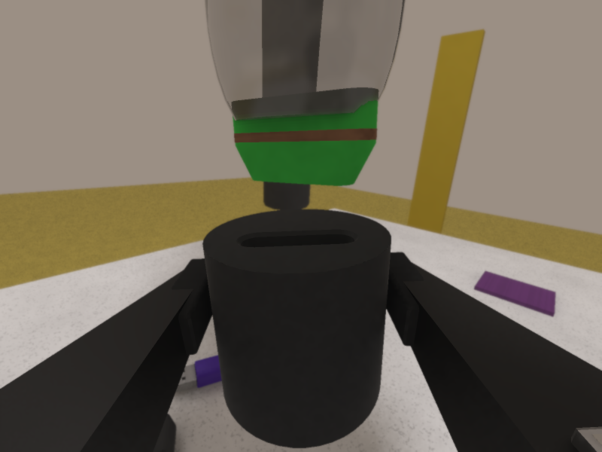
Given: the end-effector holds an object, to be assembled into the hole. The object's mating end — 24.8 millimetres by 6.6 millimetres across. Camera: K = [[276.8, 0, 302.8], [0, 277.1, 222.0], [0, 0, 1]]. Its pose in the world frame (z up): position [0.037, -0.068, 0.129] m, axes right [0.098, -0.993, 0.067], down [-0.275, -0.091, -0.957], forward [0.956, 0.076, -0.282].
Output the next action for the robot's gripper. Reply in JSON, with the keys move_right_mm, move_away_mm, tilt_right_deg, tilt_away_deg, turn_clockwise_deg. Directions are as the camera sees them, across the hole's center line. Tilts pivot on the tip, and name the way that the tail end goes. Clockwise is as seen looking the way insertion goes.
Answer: {"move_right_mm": -0.7, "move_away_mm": 12.8, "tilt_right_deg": 0, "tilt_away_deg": 0, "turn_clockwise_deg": -32}
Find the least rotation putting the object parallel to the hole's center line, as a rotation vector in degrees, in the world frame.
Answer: [0, 0, 0]
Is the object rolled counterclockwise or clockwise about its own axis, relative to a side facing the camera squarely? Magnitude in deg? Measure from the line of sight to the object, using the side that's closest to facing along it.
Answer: Clockwise, 30 deg
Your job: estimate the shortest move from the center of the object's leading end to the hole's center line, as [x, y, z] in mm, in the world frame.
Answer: [12.7, 2.3, 0.1]
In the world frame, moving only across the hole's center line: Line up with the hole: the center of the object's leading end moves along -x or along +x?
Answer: +x
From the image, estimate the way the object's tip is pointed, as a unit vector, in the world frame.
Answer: [0.02, -0.09, -1.00]
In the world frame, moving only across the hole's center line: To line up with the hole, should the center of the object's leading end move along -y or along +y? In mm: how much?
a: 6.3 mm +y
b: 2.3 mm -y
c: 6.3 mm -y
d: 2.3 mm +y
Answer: d
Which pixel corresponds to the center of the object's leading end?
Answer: (299, 181)
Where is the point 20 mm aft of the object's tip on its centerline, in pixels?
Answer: (296, 44)
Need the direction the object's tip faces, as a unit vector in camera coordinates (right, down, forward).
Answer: [0.02, 0.96, 0.29]
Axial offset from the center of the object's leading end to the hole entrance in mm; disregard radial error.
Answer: 14.8 mm
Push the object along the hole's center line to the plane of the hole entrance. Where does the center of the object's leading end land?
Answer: (302, 261)
